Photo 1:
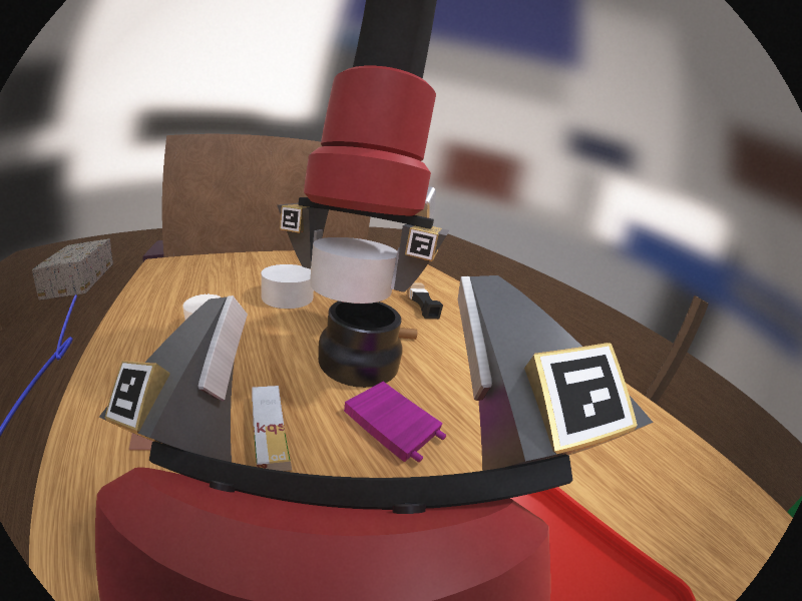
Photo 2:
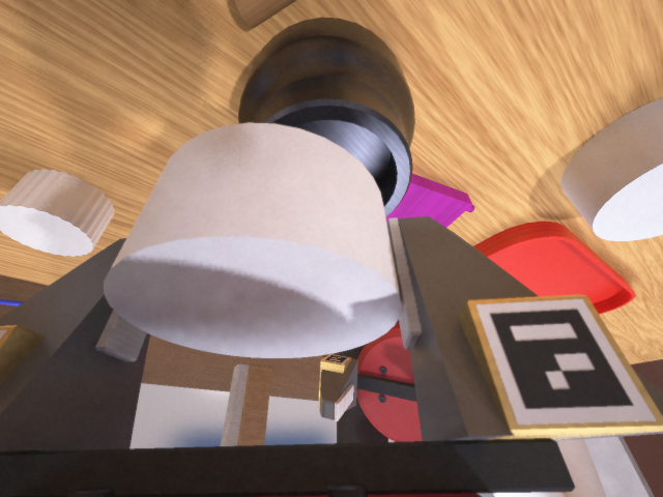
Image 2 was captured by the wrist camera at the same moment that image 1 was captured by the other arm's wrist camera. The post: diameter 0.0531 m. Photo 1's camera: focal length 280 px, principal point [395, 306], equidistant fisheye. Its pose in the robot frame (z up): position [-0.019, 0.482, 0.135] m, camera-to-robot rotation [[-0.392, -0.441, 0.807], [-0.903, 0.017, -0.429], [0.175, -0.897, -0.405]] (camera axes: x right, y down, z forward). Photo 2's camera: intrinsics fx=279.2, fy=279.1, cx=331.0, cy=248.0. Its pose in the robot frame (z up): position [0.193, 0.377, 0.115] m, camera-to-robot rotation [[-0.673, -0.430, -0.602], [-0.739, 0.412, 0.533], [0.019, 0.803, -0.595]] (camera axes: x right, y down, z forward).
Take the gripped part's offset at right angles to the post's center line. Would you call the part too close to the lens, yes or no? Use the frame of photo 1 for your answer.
No

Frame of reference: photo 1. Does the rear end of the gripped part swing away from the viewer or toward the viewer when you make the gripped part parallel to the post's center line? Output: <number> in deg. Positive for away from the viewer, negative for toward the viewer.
0.0
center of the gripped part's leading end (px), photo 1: [351, 285]
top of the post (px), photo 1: [365, 312]
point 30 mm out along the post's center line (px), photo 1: [371, 273]
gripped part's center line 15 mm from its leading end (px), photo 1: [353, 265]
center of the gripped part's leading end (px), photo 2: [277, 222]
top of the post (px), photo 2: [328, 185]
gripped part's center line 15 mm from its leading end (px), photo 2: [271, 267]
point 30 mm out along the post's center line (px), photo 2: [329, 265]
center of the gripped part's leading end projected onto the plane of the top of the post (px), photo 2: [282, 183]
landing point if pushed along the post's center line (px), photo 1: [348, 306]
